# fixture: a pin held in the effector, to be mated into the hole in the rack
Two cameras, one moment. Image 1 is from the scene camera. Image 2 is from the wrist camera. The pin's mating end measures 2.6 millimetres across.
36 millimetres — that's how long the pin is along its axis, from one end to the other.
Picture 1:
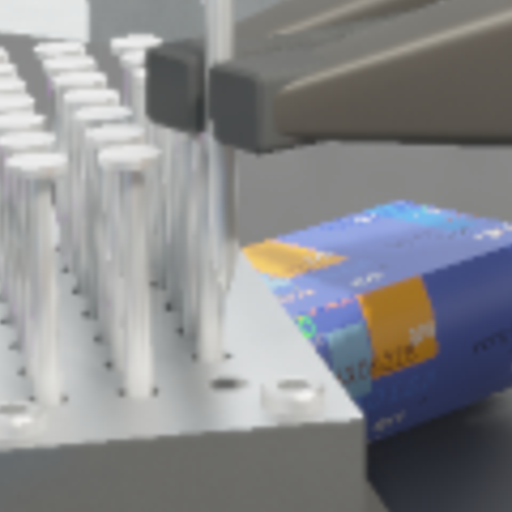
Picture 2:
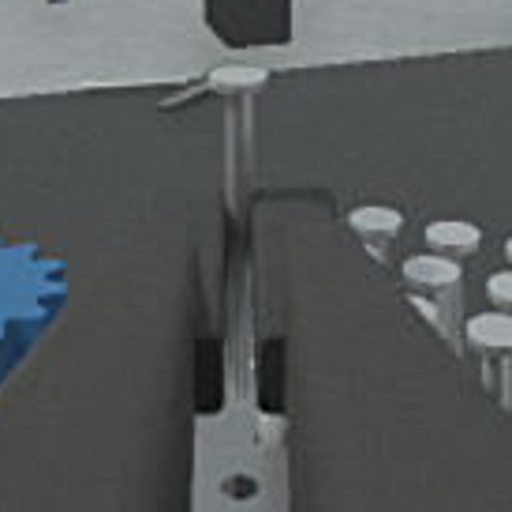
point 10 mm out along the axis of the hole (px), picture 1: (225, 286)
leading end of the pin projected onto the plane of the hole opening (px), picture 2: (240, 487)
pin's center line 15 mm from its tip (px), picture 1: (221, 144)
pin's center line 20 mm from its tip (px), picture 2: (239, 228)
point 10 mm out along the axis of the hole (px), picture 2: (239, 399)
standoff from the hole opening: 8.9 mm
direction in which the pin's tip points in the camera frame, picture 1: [0.06, 0.94, 0.34]
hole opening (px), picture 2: (239, 487)
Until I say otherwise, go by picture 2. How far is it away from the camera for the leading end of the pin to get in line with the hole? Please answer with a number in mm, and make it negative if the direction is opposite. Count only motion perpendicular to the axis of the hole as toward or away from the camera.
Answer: 0.0
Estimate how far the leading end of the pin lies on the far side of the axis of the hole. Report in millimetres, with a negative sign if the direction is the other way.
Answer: 0.0
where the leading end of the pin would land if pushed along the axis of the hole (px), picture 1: (227, 383)
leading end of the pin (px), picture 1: (225, 296)
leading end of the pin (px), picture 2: (240, 409)
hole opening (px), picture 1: (228, 384)
